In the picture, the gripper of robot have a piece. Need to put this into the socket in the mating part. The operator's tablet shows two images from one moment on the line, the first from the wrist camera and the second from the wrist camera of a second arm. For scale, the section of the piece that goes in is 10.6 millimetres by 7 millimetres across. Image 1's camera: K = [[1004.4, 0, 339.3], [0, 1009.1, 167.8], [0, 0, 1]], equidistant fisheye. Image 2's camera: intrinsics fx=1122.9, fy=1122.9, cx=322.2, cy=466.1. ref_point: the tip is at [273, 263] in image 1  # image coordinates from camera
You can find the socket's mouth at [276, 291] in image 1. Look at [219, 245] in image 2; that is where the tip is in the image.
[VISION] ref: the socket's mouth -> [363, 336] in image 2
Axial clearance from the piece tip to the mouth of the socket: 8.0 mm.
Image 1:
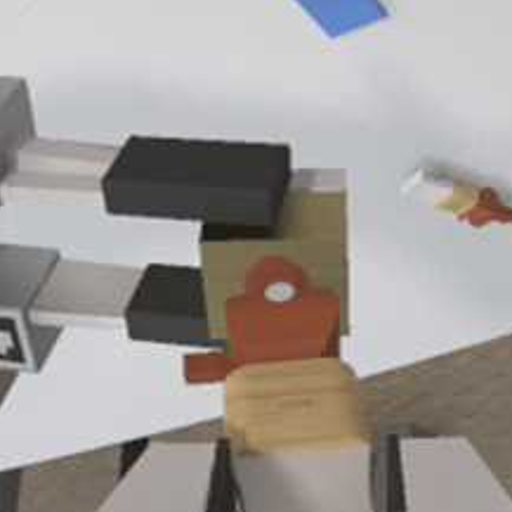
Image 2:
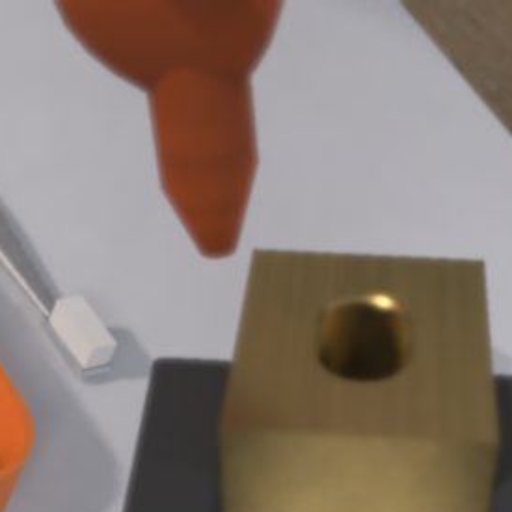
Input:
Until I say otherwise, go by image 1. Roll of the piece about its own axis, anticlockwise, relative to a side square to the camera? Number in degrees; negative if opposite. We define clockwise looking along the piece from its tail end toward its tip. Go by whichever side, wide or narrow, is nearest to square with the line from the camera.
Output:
-3.2

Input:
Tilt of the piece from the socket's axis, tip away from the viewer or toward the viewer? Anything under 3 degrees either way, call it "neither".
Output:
Away

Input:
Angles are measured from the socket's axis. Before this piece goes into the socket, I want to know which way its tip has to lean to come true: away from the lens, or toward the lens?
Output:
Toward the lens

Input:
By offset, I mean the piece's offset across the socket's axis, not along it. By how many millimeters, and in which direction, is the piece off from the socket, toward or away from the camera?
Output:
11.9 mm toward the camera

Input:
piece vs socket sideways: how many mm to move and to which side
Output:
0.8 mm, right

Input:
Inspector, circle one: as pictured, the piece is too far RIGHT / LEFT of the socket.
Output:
Left

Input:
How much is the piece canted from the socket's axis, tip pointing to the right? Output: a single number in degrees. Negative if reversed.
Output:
-6.1

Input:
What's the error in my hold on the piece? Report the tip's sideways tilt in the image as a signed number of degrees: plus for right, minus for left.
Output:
-6.1°

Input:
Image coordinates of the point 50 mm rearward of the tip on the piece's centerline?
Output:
[304, 485]

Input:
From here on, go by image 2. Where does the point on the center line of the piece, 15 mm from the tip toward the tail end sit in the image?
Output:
[196, 55]

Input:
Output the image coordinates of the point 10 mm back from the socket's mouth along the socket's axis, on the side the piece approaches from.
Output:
[369, 234]

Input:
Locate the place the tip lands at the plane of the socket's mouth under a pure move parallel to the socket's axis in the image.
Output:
[223, 326]

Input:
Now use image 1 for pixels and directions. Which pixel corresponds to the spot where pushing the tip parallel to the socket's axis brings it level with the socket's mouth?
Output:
[275, 234]

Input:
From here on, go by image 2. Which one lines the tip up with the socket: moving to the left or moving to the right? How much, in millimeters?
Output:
Right, 11.9 mm

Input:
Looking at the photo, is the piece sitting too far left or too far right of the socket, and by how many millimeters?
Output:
Too far left, 11.9 mm
